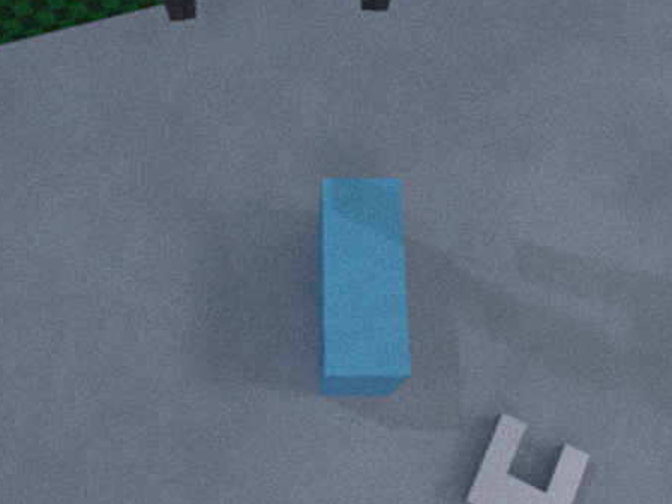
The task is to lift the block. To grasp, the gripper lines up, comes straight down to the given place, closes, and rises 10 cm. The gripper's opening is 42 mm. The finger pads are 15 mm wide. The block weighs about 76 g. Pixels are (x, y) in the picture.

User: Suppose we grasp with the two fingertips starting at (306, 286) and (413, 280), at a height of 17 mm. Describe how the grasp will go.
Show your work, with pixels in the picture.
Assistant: Way in: clear.
The fingers overlap it by 24 mm from their tips.
Width at the pads: 28 mm
Once gripped, the pads press on it head-on.
Weight: about 76 g
Center of mass: (357, 292), 5 mm horizontally from the middle of where it's gripped
The pads can hold that.
Answer: It's held firmly, and lifts cleanly.
